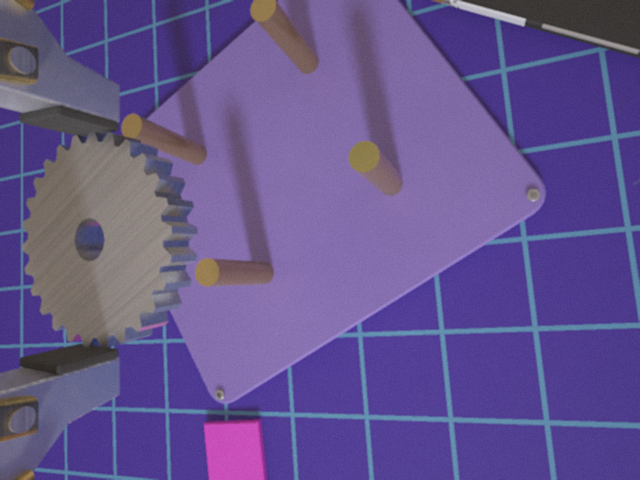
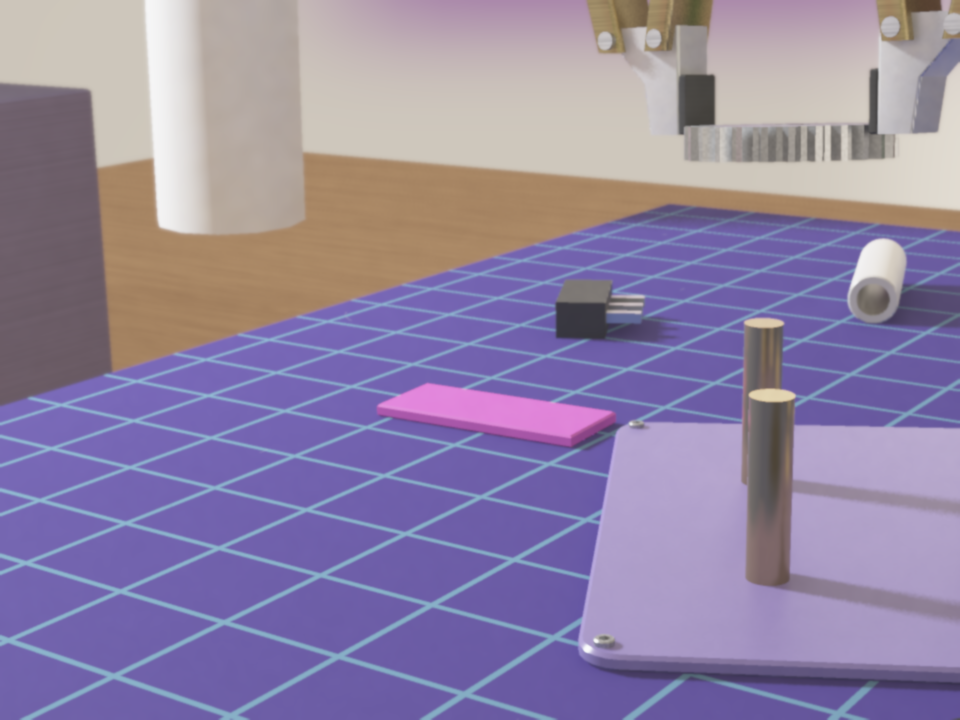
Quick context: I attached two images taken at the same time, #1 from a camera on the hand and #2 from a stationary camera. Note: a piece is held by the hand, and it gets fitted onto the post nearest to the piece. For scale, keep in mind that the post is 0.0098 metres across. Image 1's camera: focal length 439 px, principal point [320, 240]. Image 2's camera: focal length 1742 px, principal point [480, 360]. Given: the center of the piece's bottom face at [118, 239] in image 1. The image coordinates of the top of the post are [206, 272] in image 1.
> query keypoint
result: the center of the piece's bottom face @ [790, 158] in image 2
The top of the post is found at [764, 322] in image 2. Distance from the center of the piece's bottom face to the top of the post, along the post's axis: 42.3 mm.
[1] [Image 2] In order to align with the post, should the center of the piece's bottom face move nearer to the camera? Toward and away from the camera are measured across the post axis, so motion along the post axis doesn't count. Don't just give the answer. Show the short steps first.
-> Image 2: leading end at [790, 158], post at [764, 322]
Image 1: leading end at [118, 239], post at [206, 272]
Let g be the gap along the axis, d the offset away from image 2's camera, and s the offset to the right in image 2
s ≈ 5.3 mm
In image 2 it looks 39.6 mm out along the axis: 0.97 g + 0.24 d = 39.6
In image 1 it looks 21.8 mm out along the axis: 0.57 g + 0.71 d + 0.42 s = 21.8
Solving: g = 42.4 mm, d = -6.5 mm
=> No
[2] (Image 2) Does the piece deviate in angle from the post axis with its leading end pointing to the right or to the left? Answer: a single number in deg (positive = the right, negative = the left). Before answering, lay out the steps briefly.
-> Leading end at [790, 158]
10 mm back along its center line: [790, 116]
If it were straight, that would be at [791, 116]
The difference has a component of 0.9 px to the left
At about 4.25 px/mm, that's 0.9 / 4.25 = 0.2 mm
Its tail end leans asin(0.2 / 10) = 1° that way, so its leading end points to the right
=> 1
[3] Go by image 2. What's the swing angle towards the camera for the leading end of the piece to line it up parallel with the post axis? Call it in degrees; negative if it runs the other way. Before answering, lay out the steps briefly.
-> If it were straight, the piece would be seen about 82° from end-on
It's seen about 88° from end-on
Its tail end leans 88 - 82 = 6° further from the camera, so its leading end points nearer to the camera
=> -6
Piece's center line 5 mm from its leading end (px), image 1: [100, 239]
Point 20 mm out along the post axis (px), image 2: [765, 244]
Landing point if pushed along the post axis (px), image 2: [785, 329]
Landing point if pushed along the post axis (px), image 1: [214, 249]
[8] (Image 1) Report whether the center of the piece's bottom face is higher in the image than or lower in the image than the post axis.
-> Higher
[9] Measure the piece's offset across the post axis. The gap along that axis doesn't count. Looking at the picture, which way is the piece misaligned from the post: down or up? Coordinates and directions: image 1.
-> Up
